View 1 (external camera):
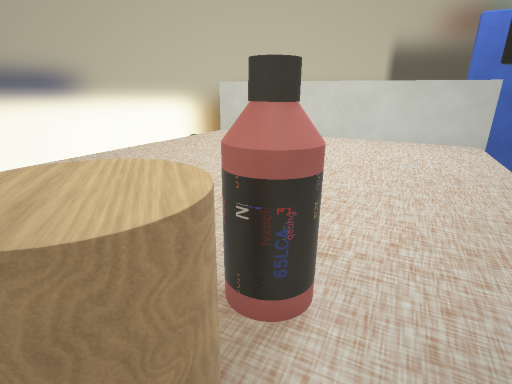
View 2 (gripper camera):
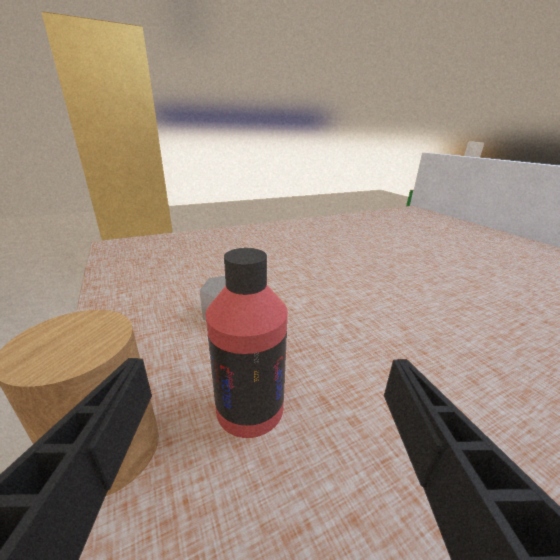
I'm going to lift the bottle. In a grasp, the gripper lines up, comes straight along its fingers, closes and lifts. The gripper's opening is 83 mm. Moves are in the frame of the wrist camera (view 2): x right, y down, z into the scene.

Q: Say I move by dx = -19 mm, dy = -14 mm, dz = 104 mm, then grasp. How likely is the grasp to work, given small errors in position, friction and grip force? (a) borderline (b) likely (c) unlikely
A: b

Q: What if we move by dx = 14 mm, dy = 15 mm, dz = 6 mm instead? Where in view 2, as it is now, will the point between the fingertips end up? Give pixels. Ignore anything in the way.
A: (306, 412)

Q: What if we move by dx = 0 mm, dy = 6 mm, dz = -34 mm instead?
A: (264, 452)

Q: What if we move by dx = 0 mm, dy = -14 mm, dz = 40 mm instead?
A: (272, 320)

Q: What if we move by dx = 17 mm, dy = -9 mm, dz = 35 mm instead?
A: (308, 333)
